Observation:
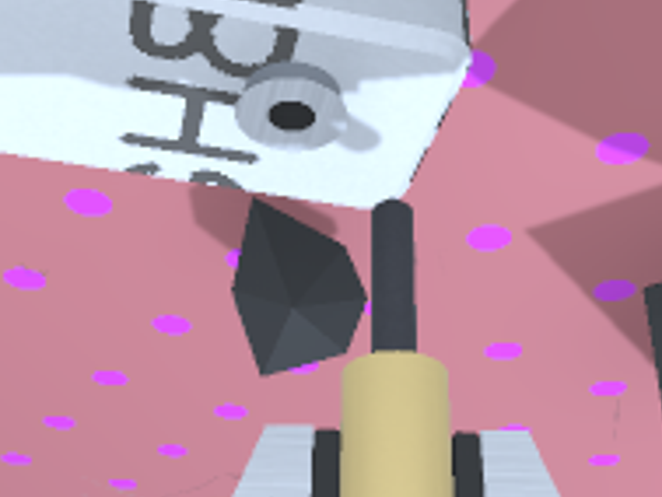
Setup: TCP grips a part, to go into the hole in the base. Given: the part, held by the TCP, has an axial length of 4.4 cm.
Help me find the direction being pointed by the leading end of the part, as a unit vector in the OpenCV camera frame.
[0.02, -0.83, 0.56]
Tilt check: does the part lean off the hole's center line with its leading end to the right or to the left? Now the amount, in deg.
0°
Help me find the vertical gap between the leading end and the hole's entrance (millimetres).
3.6 mm
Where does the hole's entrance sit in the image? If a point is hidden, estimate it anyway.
x=291, y=116
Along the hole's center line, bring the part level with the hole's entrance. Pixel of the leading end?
x=391, y=177
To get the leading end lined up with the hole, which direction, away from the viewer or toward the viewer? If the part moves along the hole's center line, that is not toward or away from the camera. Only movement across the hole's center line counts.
toward
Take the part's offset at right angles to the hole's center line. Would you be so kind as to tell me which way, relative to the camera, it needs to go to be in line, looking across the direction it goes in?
Toward the camera
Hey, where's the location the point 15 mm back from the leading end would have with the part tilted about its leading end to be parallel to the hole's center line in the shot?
x=394, y=346
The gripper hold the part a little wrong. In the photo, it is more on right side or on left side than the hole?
Right side
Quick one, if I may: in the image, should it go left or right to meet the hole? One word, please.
left
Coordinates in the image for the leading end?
x=392, y=207
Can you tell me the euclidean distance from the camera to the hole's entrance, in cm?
9.4 cm
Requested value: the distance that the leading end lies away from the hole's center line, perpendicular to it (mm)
13.1 mm
